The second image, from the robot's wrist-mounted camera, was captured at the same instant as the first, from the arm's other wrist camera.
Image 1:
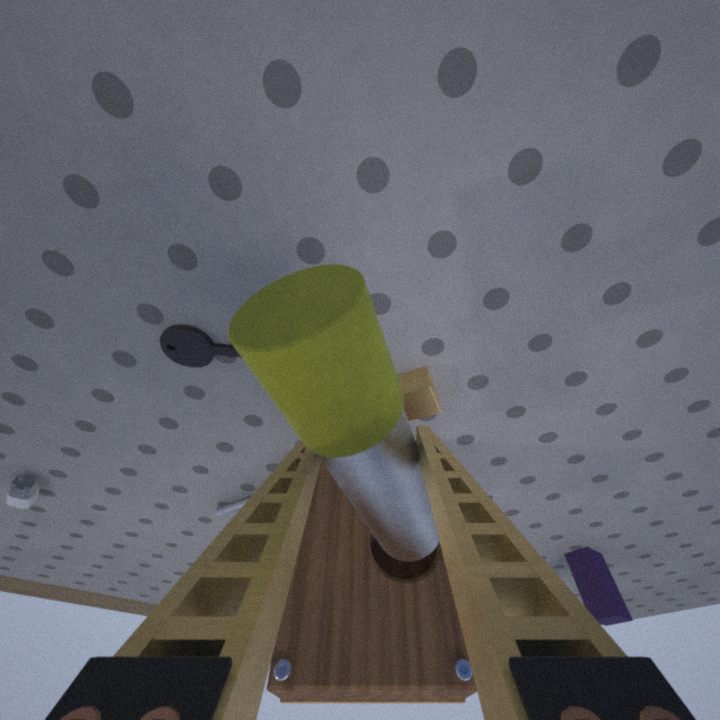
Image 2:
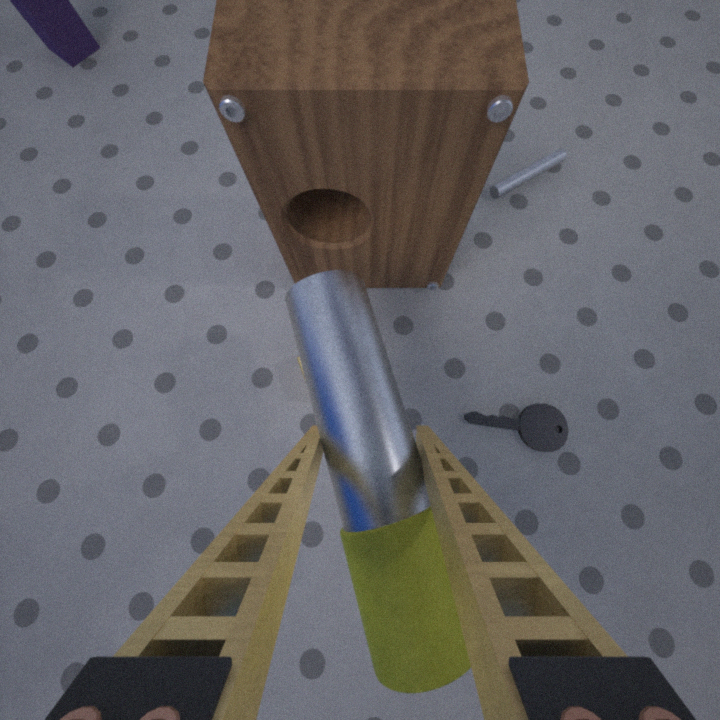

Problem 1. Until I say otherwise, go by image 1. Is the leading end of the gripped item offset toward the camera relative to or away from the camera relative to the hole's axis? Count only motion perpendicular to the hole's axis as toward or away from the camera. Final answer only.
Toward
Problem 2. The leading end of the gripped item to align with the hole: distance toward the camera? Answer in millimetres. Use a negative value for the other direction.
-6
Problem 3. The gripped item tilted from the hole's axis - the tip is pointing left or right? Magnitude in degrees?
Right, 16 degrees
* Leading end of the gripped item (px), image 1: (408,523)
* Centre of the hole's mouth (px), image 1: (403,539)
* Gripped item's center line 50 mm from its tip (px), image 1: (375,458)
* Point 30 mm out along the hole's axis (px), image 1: (407,511)
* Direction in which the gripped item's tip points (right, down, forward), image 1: [0.29, 0.73, 0.63]
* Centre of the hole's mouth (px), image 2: (329,223)
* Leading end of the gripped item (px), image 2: (325,292)
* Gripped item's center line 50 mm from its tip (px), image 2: (365,430)
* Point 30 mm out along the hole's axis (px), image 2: (326,292)
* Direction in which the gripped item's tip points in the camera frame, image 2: [-0.29, -0.93, 0.25]
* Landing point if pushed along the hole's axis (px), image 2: (328,212)
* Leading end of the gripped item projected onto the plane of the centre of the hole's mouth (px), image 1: (403,554)
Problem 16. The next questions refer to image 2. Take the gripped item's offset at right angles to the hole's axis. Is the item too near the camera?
Yes
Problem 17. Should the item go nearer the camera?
No
